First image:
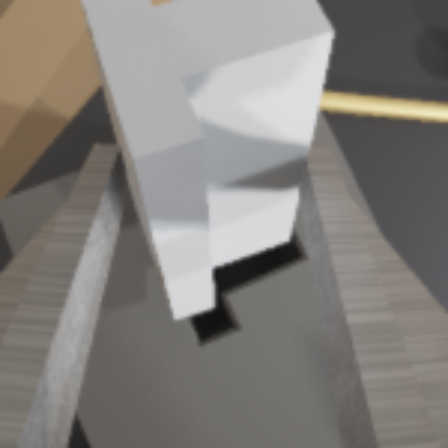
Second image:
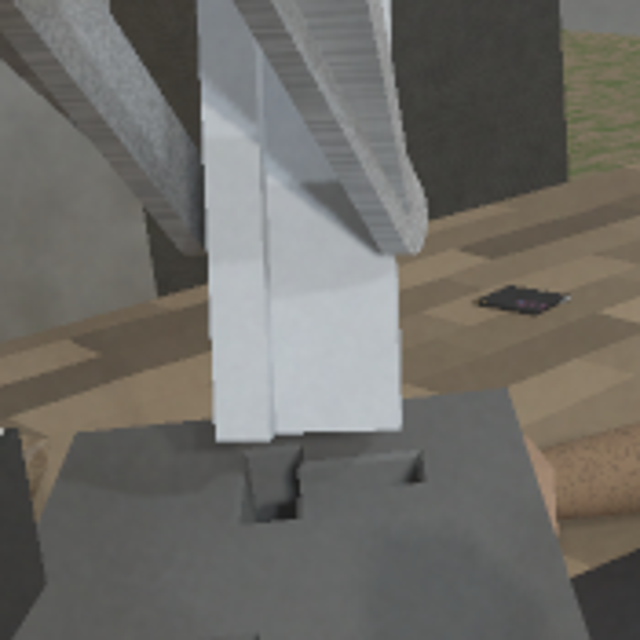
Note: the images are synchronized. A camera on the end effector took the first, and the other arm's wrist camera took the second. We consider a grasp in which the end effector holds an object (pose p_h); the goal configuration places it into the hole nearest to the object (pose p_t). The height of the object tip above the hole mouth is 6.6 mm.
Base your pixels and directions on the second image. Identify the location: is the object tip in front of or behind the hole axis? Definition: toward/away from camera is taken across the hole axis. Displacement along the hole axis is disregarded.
behind

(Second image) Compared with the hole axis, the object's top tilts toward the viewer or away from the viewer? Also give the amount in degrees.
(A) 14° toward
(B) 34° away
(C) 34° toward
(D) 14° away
D
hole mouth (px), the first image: [233, 259]
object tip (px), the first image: [217, 238]
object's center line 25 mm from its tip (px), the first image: [215, 190]
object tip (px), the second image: [315, 427]
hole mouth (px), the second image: [331, 475]
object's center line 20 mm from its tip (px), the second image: [311, 305]
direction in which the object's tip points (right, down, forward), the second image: [0.01, 0.99, 0.11]
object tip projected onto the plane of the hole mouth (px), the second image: [320, 464]
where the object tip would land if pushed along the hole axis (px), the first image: [216, 241]

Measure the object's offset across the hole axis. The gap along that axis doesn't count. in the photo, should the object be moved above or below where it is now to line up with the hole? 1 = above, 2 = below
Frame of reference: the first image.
2

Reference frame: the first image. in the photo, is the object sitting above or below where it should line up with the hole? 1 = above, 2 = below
1

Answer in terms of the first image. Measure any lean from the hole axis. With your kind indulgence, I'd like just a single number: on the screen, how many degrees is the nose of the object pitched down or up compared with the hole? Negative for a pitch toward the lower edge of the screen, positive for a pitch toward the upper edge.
-15°
